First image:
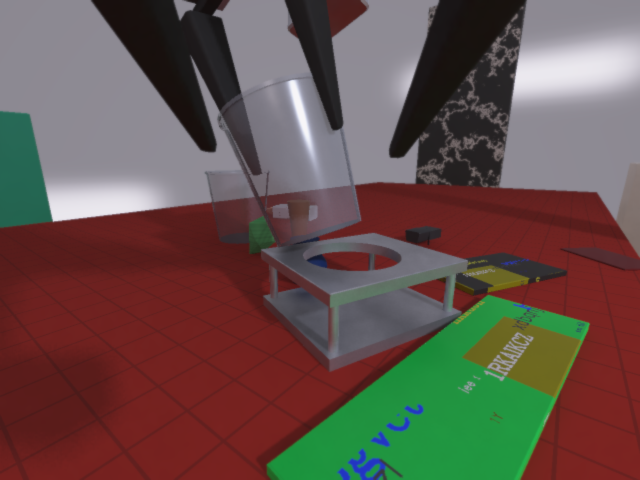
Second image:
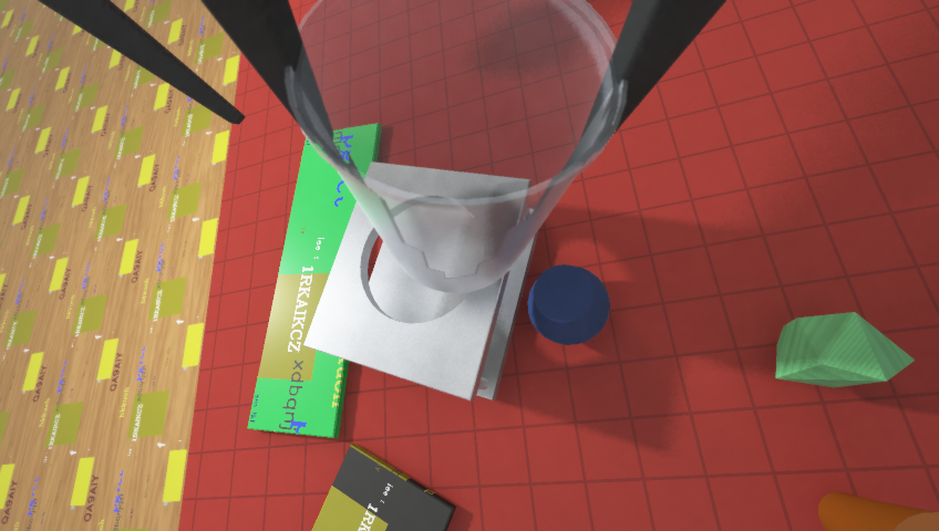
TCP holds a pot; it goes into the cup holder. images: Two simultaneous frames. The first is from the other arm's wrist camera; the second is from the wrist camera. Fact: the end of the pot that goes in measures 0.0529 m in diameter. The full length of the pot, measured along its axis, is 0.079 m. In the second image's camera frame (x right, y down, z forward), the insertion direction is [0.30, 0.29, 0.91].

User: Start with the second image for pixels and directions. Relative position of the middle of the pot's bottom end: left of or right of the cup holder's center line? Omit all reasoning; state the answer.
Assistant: Right
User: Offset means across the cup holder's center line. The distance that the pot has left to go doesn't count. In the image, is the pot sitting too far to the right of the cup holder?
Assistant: Yes
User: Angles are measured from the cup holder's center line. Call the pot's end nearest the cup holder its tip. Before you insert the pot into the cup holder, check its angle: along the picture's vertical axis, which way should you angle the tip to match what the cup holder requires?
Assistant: Up
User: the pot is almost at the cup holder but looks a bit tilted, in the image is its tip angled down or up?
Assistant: its tip is angled down.
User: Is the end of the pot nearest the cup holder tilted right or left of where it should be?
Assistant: left
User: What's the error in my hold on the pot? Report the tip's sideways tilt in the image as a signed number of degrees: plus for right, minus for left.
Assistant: -20°
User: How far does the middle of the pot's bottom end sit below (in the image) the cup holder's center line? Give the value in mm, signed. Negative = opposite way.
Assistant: -5.8
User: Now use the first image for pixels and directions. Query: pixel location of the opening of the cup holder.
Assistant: (351, 254)
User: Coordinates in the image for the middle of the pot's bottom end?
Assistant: (319, 233)
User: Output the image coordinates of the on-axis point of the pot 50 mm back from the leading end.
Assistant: (293, 153)
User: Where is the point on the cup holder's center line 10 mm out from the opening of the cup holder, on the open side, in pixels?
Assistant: (352, 238)
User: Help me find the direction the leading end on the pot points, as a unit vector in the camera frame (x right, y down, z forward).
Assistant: [0.31, 0.95, 0.08]
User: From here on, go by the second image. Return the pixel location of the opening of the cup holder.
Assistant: (419, 256)
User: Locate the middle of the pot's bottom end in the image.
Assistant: (456, 229)
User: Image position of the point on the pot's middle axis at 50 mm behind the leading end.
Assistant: (458, 145)
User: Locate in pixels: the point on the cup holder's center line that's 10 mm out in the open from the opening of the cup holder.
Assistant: (408, 248)
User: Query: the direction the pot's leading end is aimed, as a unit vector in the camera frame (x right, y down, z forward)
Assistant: [-0.05, 0.39, 0.92]
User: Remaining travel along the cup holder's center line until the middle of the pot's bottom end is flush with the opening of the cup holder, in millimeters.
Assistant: 10.6 mm
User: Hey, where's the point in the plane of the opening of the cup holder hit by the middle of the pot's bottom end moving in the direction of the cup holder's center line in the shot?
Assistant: (465, 238)
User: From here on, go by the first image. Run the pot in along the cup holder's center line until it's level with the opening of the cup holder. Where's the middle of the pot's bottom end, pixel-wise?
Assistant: (319, 250)
